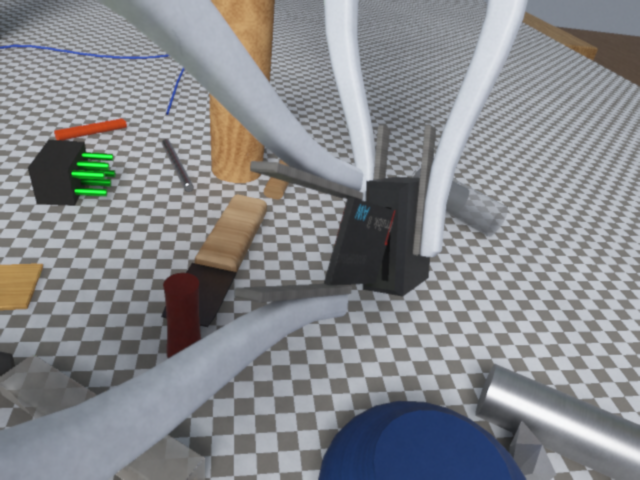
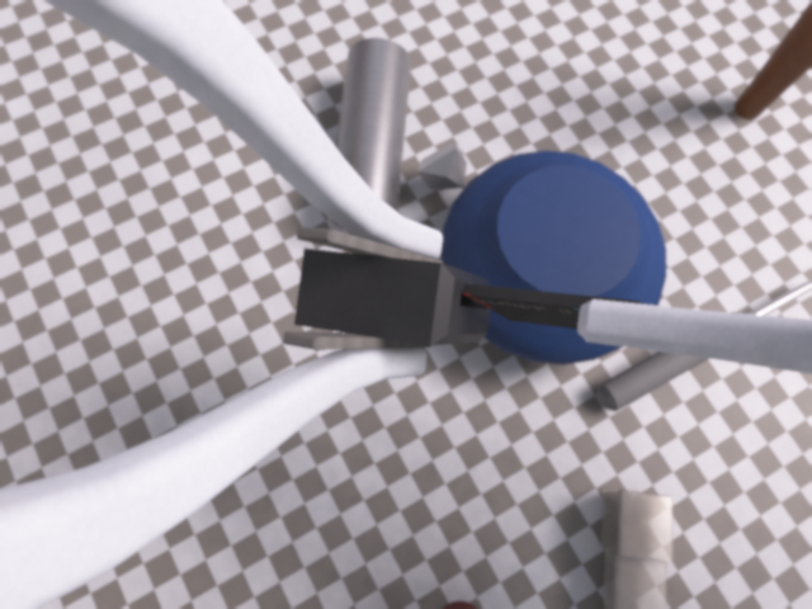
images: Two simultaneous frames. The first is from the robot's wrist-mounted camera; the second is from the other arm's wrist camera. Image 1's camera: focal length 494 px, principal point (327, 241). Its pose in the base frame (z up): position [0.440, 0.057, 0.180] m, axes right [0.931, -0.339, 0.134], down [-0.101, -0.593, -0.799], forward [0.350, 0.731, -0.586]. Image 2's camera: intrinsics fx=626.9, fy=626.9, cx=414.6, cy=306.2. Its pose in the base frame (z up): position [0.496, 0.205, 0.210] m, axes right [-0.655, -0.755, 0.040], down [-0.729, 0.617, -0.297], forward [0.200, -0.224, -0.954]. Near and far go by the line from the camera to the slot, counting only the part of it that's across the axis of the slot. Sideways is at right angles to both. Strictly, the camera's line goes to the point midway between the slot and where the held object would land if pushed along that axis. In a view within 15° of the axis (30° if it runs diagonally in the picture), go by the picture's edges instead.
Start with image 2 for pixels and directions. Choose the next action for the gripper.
Tilt the held memory card's back end 12° away from the camera, pivoting on its leading end. Twist it 9° counterclockwise, as seen from its back end. Then push it straight in.

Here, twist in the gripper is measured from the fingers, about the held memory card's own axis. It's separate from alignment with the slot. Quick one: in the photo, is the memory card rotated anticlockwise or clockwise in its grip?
It's rotated clockwise in its grip.

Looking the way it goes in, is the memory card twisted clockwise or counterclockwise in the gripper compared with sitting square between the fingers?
It's twisted clockwise in the gripper.
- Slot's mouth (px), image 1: (386, 244)
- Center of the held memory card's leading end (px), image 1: (383, 246)
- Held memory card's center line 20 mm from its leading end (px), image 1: (357, 243)
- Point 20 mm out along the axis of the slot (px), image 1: (359, 256)
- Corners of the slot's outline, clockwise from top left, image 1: (384, 206), (391, 207), (388, 281), (381, 280)
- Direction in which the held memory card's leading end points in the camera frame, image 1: [0.46, 0.05, 0.88]
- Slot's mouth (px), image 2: (475, 301)
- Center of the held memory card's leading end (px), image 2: (488, 303)
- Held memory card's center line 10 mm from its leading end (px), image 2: (534, 308)
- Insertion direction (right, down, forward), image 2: [-0.94, -0.13, 0.32]
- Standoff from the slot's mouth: 3 mm
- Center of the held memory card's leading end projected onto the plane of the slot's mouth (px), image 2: (475, 301)
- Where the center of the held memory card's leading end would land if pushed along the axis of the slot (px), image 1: (386, 245)

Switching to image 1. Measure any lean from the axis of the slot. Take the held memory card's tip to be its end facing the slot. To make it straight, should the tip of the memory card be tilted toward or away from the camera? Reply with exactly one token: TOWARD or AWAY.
TOWARD

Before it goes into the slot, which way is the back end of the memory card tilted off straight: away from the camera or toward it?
The back end is tilted 6° toward the camera.

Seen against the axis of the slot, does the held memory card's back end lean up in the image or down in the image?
Up

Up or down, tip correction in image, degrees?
Up 11°
